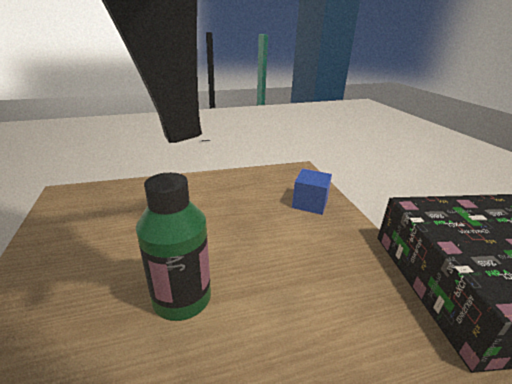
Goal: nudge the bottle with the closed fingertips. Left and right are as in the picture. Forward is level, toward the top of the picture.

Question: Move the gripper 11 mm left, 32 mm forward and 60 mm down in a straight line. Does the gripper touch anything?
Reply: Yes.
